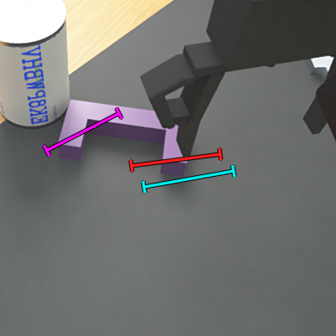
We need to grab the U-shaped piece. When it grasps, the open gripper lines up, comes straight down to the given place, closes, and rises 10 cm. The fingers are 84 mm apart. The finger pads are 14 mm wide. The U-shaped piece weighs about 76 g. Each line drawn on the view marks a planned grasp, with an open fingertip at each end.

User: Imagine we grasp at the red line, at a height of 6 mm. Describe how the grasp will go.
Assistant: It's held firmly, and lifts cleanly.
